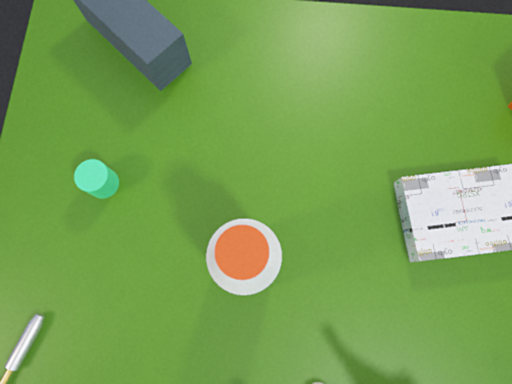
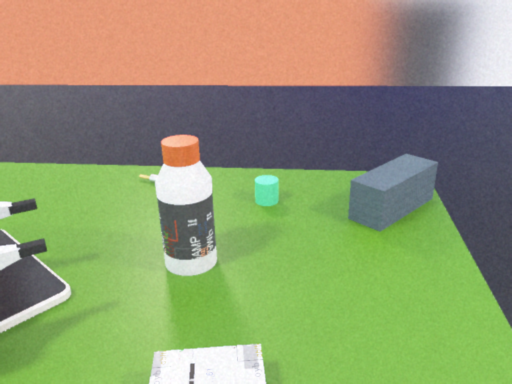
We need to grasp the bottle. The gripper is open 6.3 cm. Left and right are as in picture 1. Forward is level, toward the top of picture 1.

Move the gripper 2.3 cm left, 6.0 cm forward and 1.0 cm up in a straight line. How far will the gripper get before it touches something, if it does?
All the way
